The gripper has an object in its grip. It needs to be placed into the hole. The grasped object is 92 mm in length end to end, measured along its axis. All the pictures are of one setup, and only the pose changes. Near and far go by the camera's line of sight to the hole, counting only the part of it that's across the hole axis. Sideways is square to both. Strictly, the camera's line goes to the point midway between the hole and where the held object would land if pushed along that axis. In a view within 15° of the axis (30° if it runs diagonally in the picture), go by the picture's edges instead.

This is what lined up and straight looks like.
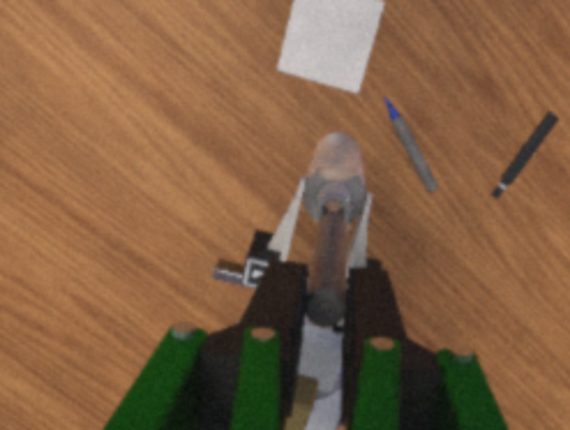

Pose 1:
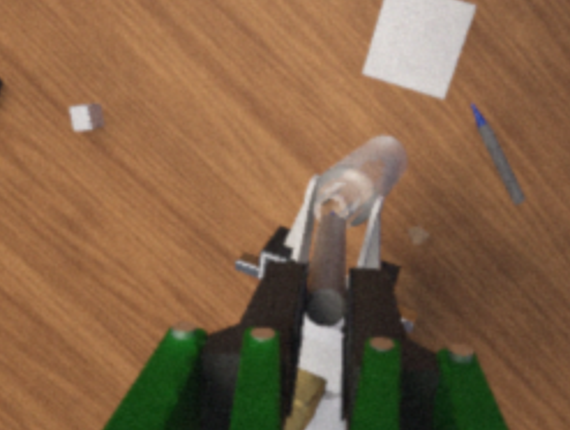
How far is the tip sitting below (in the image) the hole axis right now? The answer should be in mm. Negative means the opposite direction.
+0.3
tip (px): [333, 213]

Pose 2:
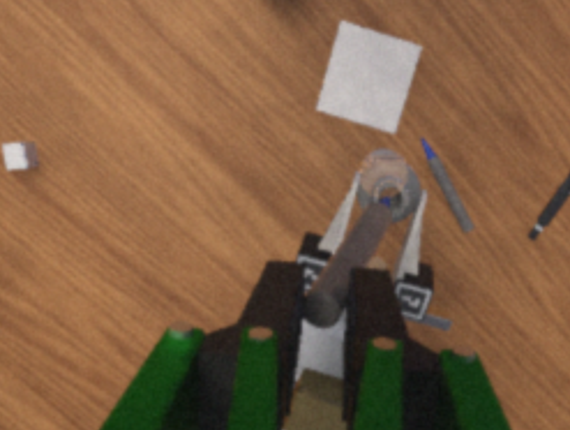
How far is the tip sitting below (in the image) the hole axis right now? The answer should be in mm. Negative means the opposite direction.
-0.7
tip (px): [387, 198]

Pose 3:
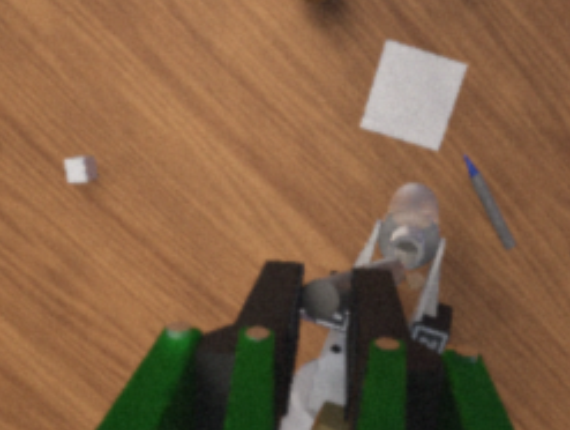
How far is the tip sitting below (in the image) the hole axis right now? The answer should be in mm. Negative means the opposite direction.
+3.4
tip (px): [403, 267]

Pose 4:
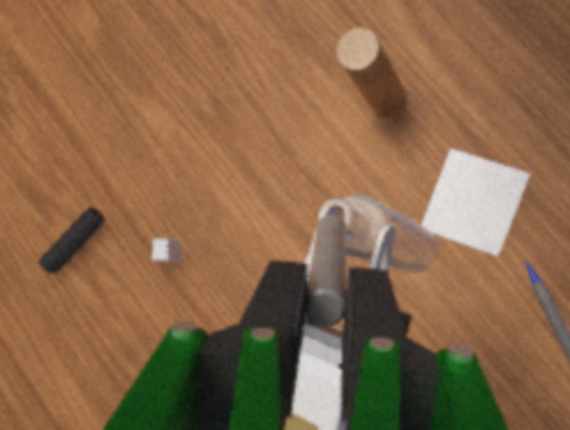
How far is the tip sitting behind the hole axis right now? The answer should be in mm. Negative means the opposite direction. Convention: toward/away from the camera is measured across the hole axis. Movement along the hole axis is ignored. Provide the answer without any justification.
-2.1
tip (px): [333, 213]

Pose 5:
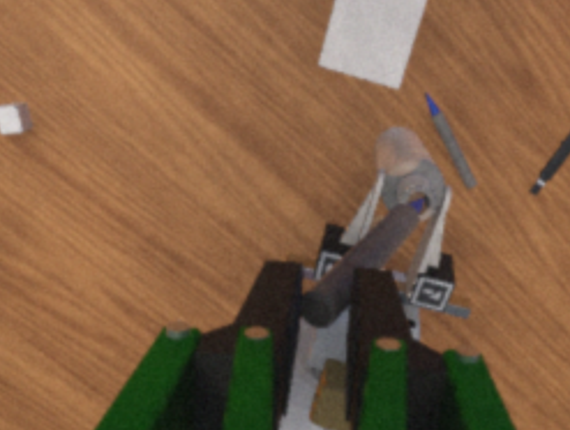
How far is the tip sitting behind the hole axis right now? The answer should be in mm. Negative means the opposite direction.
-3.1
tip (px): [421, 200]

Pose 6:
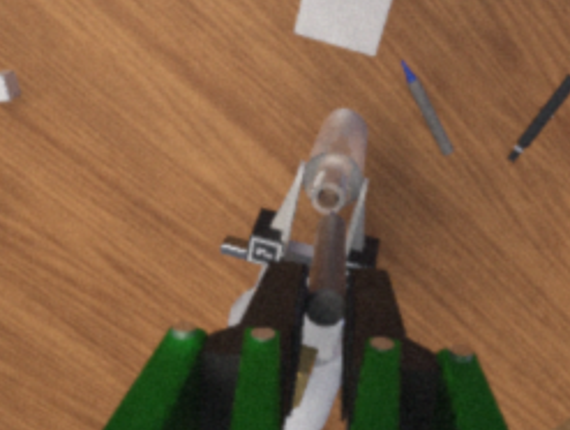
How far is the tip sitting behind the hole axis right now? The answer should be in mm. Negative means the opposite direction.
-1.8
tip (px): [333, 213]

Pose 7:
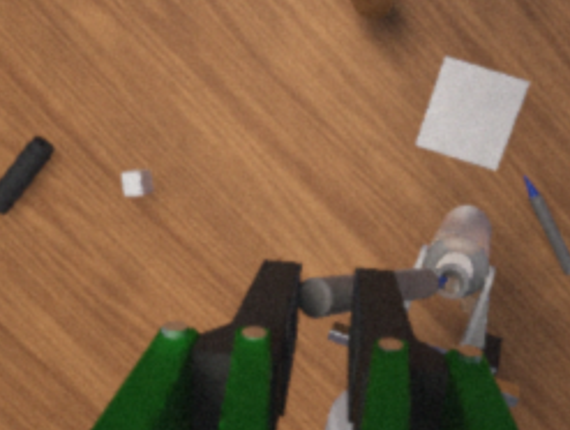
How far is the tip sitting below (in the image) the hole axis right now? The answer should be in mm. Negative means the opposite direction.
-1.4
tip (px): [446, 279]
